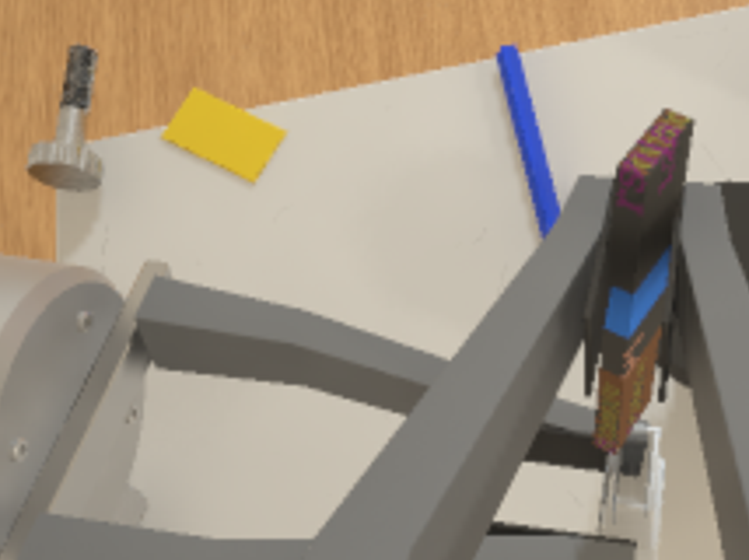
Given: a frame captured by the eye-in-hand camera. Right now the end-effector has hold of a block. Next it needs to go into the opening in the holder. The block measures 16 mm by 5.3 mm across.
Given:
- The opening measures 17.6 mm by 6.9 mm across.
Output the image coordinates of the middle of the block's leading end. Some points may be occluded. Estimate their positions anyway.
(622,423)

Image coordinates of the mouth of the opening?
(632,465)

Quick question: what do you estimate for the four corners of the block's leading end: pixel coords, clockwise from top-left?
(629,391), (650,402), (614,456), (592,445)

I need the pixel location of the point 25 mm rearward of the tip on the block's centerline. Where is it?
(630,351)

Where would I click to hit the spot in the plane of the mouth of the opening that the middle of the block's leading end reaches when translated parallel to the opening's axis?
(622,448)

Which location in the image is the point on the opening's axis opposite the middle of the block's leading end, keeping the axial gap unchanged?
(633,440)

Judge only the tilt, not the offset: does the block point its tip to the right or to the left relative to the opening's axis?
left

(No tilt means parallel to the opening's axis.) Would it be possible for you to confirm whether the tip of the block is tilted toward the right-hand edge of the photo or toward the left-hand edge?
It is tilted toward the left-hand edge.

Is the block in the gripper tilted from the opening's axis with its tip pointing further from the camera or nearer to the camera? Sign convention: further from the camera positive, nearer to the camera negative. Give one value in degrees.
0

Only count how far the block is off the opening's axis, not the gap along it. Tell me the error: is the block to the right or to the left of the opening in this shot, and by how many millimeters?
To the left, 2.3 millimeters

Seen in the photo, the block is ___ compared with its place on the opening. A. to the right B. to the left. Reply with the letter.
B

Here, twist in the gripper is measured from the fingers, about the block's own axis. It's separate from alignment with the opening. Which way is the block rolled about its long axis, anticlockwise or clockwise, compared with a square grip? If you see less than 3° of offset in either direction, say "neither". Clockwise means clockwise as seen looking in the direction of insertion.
clockwise

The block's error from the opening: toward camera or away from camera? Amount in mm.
Away from camera, 4.3 mm.

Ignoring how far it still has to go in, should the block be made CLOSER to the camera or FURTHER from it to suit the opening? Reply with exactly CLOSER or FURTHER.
CLOSER

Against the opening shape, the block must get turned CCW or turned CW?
CCW

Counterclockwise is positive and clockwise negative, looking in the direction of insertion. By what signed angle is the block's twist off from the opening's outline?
-23°
